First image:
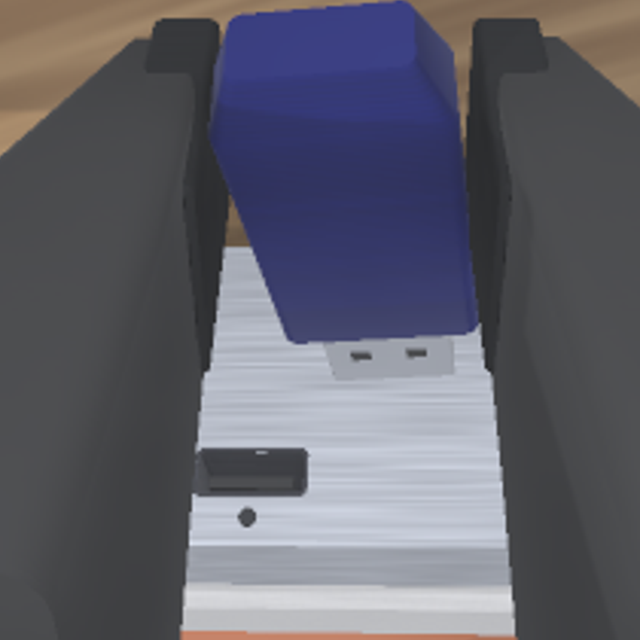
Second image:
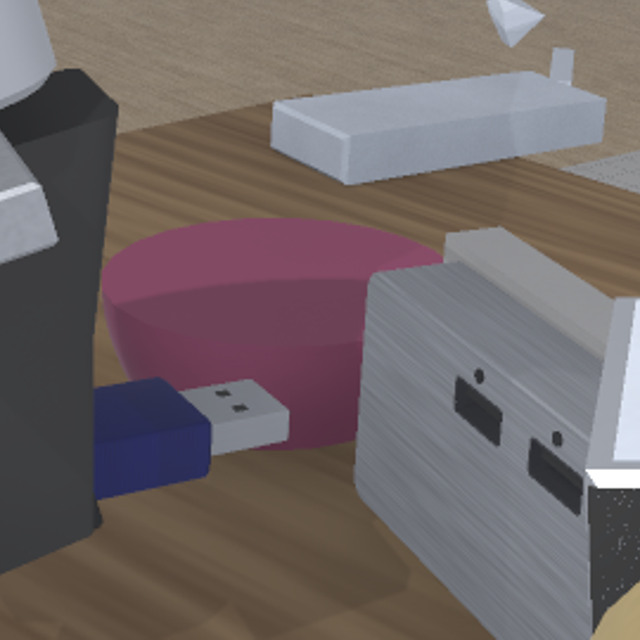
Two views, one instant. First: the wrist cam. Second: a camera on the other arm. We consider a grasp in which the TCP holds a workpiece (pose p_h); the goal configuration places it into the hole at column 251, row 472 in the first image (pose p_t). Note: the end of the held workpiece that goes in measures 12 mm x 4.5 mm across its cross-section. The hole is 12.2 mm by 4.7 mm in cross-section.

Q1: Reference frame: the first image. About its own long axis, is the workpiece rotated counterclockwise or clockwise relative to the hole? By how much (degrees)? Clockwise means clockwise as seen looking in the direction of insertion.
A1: Counterclockwise, 1°
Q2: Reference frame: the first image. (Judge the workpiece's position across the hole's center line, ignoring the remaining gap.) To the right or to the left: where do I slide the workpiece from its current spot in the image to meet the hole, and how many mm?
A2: To the left, 17.5 mm
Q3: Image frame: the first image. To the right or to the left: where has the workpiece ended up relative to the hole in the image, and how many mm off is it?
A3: To the right, 17.5 mm
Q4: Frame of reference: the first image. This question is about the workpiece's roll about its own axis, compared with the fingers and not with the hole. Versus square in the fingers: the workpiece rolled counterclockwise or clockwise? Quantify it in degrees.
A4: 0°
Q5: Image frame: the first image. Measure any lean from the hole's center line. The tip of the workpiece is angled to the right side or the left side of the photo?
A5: It is angled to the right side.
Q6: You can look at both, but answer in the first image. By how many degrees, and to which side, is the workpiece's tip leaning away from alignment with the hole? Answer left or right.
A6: 3 degrees, right
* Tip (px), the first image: (394, 357)
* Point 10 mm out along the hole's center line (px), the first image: (238, 437)
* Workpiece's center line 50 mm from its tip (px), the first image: (320, 44)
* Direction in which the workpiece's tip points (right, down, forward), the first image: [0.14, 0.62, 0.77]
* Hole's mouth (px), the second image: (477, 410)
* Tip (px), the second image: (270, 408)
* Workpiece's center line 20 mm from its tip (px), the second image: (124, 436)
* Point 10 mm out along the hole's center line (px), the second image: (411, 423)
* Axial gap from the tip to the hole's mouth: 22.4 mm
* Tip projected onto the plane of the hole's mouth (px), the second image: (418, 381)
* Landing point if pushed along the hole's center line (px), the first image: (402, 445)
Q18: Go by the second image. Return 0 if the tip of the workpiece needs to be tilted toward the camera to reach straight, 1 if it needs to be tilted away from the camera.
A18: 0
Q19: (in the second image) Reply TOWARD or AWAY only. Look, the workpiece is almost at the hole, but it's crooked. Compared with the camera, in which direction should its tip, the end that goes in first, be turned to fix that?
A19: TOWARD
